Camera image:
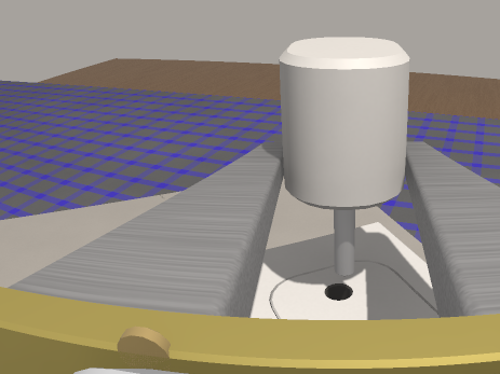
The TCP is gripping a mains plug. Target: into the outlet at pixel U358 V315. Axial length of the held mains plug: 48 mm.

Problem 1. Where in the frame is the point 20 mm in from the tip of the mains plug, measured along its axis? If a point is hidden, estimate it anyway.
(344, 172)
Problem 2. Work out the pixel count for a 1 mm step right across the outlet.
4.7
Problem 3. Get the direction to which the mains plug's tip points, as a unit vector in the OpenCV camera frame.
[0.00, 0.95, 0.31]
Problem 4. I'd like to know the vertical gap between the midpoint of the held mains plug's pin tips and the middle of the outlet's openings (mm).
5.8
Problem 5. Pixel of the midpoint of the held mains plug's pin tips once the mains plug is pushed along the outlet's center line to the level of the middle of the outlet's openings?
(344, 268)
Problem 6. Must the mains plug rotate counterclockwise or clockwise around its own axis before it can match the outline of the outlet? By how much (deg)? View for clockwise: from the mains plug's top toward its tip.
26° counterclockwise
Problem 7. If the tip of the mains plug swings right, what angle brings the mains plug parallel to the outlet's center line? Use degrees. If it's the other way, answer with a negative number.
0
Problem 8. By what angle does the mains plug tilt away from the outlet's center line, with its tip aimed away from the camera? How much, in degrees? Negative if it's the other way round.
0
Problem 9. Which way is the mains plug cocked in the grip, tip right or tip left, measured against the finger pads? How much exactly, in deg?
0°
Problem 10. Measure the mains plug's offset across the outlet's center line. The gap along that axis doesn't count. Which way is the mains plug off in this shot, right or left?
It's off to the left.
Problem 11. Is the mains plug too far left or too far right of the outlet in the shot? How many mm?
Left, 3.2 mm
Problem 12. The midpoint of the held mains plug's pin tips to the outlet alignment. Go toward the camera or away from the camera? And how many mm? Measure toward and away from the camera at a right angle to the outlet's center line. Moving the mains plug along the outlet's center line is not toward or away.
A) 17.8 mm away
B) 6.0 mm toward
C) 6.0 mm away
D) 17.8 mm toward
D
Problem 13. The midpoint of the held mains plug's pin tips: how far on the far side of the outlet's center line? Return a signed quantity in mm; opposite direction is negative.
17.8
